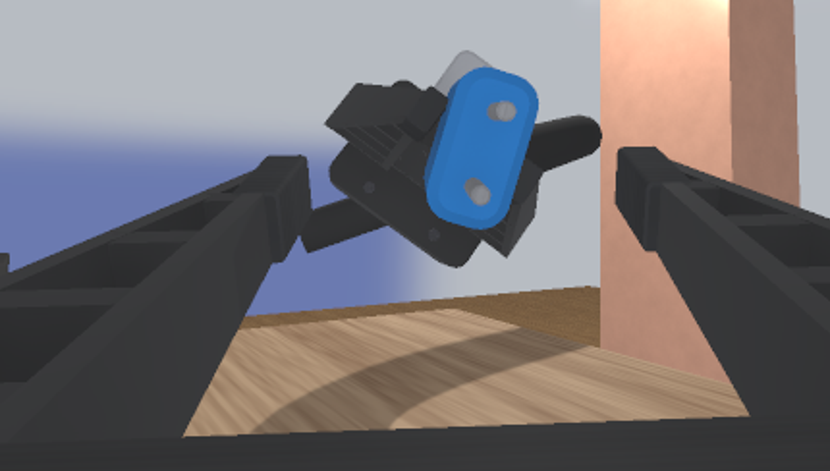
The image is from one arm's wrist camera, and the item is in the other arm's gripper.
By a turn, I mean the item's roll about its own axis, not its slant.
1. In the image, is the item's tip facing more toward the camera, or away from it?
Toward

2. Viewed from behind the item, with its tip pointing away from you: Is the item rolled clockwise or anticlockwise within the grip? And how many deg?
20° clockwise

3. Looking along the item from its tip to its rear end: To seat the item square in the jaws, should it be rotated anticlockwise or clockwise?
Clockwise

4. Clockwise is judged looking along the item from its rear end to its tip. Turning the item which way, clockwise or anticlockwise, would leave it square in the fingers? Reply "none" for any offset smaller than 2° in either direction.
Anticlockwise
